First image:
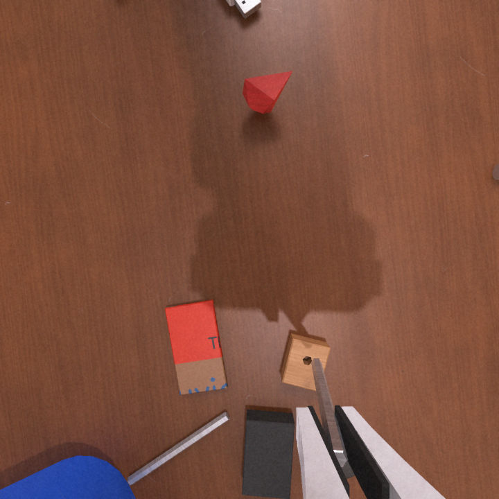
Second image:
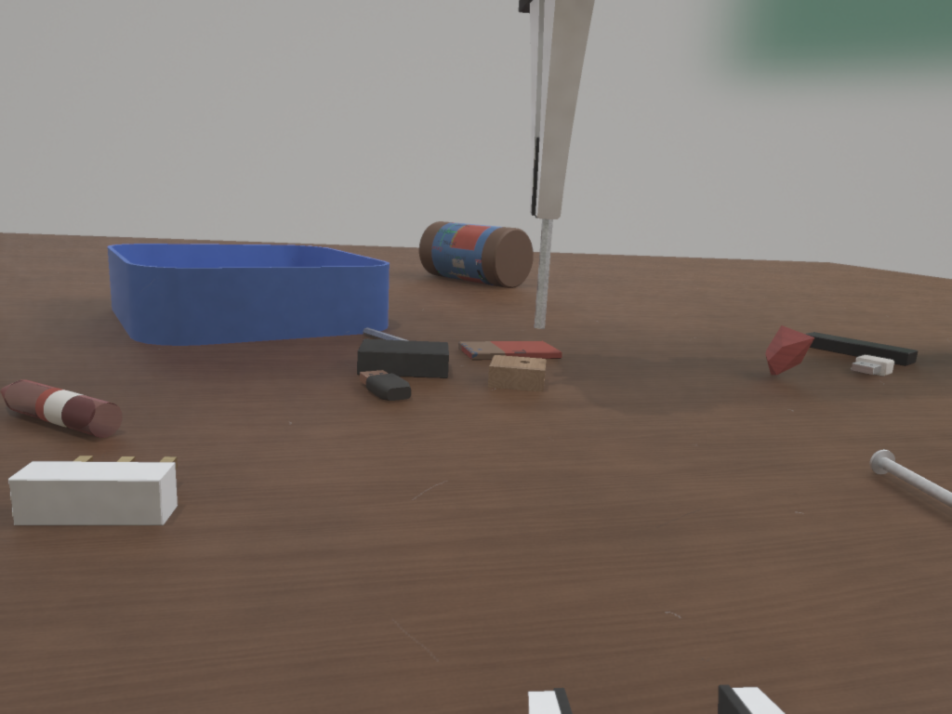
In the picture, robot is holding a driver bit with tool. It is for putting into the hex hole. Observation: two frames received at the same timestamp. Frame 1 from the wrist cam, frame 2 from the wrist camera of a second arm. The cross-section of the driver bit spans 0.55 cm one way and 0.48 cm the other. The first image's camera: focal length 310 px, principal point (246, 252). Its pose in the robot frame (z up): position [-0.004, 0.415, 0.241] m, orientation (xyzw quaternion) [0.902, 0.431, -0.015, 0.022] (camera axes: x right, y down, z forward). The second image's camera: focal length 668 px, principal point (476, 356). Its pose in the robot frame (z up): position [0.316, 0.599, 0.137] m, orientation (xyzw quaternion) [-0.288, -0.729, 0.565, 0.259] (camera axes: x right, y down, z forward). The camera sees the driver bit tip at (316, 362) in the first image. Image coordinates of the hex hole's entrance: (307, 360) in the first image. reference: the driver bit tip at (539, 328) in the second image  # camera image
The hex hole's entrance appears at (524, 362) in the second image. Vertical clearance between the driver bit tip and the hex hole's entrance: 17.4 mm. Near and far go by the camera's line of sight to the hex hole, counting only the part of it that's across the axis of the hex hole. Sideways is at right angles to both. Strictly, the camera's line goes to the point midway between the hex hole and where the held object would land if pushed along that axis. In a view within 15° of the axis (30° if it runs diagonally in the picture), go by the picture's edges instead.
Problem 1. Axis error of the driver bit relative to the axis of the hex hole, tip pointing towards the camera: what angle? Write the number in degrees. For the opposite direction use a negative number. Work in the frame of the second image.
6
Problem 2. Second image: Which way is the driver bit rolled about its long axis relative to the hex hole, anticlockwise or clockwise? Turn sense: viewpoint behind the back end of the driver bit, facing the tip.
Anticlockwise
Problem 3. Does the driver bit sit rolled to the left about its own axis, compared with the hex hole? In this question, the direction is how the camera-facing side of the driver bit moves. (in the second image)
No
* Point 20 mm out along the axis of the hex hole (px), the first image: (313, 375)
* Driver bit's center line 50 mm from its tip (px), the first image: (327, 411)
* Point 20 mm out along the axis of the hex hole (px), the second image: (527, 322)
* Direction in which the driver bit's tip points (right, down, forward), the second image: [-0.06, 0.99, 0.13]
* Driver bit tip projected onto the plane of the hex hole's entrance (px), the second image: (536, 363)
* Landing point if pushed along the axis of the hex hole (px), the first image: (310, 351)
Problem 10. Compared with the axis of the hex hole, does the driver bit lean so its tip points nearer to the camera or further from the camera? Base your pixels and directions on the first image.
Further
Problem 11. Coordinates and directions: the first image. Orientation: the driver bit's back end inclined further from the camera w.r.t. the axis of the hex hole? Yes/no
No
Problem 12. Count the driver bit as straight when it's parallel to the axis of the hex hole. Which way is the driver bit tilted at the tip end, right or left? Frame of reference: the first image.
Right
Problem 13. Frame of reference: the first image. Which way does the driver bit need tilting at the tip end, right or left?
Left
